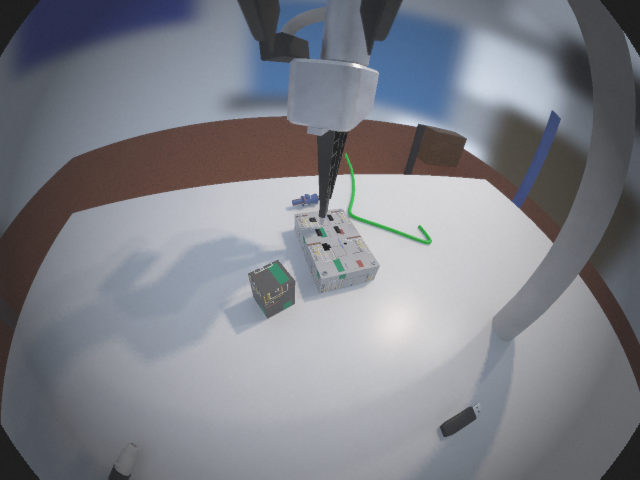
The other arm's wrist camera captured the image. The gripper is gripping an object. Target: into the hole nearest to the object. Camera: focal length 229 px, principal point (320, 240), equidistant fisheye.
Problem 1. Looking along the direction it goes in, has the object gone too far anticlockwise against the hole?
No

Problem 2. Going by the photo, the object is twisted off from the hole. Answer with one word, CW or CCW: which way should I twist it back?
CCW

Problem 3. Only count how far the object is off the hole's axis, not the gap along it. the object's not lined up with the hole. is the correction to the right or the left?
to the left

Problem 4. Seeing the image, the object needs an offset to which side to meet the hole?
The left

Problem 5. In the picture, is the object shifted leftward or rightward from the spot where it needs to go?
It's shifted rightward.

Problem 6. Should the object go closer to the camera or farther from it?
Closer
